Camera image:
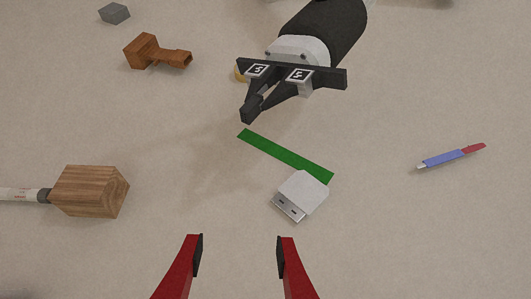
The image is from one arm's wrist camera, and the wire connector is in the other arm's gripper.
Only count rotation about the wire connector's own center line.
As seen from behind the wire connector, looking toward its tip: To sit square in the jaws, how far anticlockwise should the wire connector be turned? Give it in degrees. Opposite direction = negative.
-13
